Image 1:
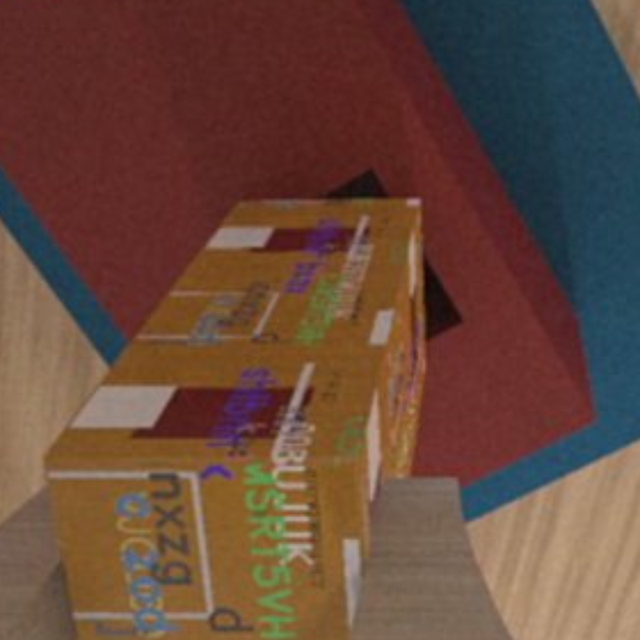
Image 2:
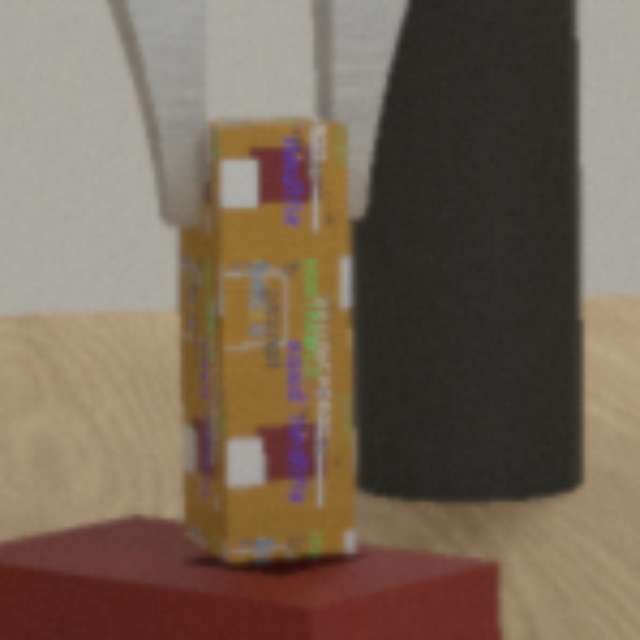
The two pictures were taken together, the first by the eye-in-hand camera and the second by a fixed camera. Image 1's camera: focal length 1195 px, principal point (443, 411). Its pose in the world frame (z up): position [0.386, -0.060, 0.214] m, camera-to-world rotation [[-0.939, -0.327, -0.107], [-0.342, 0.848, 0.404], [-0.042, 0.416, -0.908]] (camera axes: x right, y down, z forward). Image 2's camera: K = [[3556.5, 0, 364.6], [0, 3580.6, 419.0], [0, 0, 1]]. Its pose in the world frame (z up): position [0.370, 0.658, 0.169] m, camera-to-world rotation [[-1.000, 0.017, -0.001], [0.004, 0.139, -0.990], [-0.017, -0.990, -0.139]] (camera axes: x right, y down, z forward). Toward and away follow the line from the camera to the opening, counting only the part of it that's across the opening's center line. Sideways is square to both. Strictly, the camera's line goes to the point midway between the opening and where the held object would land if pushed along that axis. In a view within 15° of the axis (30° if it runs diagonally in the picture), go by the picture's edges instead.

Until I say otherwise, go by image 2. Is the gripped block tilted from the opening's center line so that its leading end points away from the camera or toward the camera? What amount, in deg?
0 degrees
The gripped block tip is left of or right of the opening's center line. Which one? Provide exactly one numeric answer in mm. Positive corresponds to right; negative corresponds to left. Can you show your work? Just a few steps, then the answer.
Leading end at (268, 547), opening at (274, 559)
Gap along the axis ≈ 2.2 mm
Pushed straight in, it lands at (269, 558)
Its miss has a component of 5.8 px left
Scale that way ≈ 5.32 px/mm
Offset = 5.8 / 5.32 = 1.1 mm
=> -1.1
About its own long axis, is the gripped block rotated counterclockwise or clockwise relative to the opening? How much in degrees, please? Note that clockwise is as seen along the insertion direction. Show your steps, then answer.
Across its leading end, its midline runs from (208, 552) to (328, 541)
Matched to the opening, that would run from (226, 556) to (310, 537)
So it's rolled about 29° clockwise
=> Clockwise, 29 degrees
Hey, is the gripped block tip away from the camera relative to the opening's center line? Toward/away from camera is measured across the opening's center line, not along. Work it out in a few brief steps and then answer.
Image 2: leading end at (268, 547), opening at (274, 559)
Image 1: leading end at (335, 285), opening at (342, 289)
Let g be the gap along the axis, d the offset away from image 2's camera, and s the offset to the right in image 2
s ≈ -1.1 mm
In image 2 it looks 2.3 mm out along the axis: 0.98 g + 0.18 d = 2.3
In image 1 it looks -0.2 mm out along the axis: 0.34 g - 0.94 d - 0.04 s = -0.2
Solving: g = 2.2 mm, d = 1.0 mm
=> Yes
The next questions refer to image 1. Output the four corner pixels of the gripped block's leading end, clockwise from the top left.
(243, 203), (417, 200), (422, 363), (258, 364)
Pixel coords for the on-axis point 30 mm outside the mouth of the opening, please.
(313, 369)
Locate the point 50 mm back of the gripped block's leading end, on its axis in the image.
(275, 439)
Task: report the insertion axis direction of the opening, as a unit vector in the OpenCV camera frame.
[0.04, -0.42, 0.91]
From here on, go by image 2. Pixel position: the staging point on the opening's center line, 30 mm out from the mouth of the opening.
(271, 400)
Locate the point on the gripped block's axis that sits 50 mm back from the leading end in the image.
(263, 280)
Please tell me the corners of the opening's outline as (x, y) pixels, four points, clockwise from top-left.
(177, 562), (268, 542), (371, 556), (281, 576)
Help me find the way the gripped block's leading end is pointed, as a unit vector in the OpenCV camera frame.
[0.02, 0.99, 0.14]
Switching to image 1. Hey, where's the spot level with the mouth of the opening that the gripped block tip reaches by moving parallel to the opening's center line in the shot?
(337, 280)
